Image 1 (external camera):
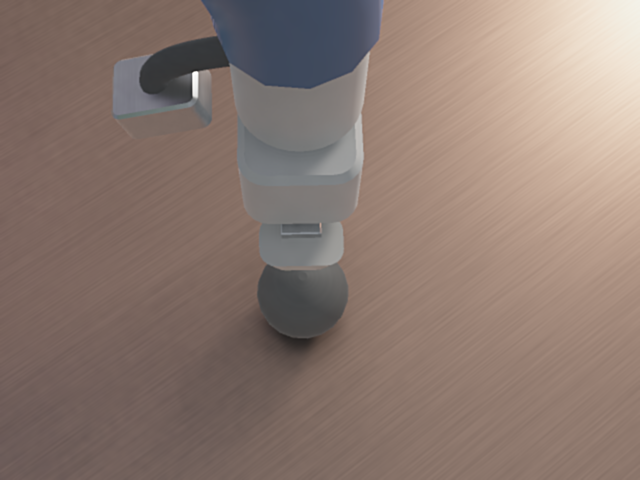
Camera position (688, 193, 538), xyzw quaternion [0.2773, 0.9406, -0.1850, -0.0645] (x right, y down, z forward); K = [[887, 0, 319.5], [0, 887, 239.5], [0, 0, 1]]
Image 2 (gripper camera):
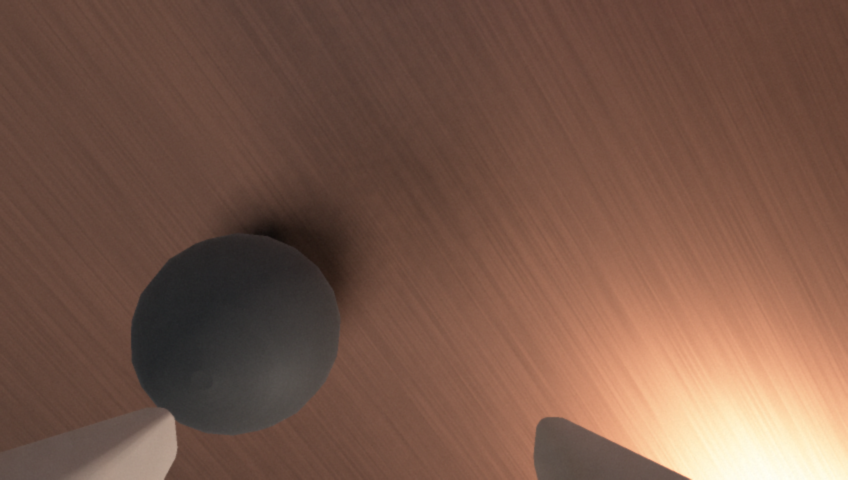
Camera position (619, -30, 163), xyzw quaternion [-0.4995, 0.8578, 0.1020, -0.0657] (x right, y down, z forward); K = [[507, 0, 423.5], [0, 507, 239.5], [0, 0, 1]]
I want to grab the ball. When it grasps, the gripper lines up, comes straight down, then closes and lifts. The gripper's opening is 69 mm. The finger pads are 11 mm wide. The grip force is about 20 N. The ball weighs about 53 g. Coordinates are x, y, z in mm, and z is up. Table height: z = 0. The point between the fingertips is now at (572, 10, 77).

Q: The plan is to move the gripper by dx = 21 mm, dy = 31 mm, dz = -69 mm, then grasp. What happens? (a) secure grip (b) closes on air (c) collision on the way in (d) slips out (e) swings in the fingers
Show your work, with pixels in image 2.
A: Open fingertips: (159, 294) and (374, 300)
Their height above the table: 8 mm
Way in: clear.
The fingers overlap it by 48 mm from their tips.
Width at the pads: 55 mm
Once gripped, the pads press on it head-on.
Weight: about 53 g
Center of mass: (242, 330), 3 mm horizontally from the middle of where it's gripped
The pads can hold that.
Answer: a
